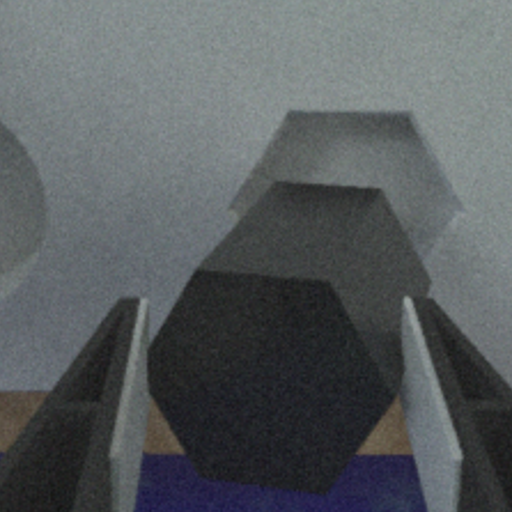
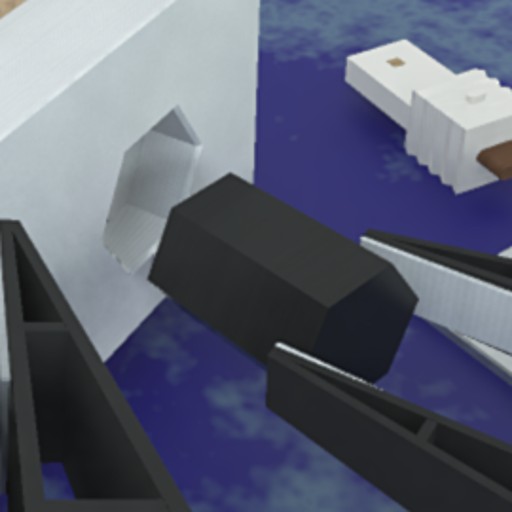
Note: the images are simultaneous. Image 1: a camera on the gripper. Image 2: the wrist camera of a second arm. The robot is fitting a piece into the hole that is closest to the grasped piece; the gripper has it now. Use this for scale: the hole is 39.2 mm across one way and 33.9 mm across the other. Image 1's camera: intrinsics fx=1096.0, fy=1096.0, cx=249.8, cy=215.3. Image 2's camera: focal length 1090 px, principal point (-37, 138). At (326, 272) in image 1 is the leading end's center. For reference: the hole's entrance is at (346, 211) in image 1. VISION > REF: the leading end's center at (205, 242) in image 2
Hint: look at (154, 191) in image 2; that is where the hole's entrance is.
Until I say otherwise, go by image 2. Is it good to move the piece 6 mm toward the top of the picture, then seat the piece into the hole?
Not yet. Tilt the piece's back end 8° toward the top of the picture and 13° away from the viewer, pivoting on its leading end. Then make that move, and slide it straight in.

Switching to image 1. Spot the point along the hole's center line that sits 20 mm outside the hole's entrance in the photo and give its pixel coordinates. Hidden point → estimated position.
(357, 257)

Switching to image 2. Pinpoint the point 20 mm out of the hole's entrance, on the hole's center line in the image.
(232, 222)

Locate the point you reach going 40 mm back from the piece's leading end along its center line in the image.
(353, 338)

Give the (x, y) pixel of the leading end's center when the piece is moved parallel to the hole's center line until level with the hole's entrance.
(143, 216)

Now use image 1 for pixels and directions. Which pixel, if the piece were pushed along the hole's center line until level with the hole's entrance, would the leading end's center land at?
(319, 234)

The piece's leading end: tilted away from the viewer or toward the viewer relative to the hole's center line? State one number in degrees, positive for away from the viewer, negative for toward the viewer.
7
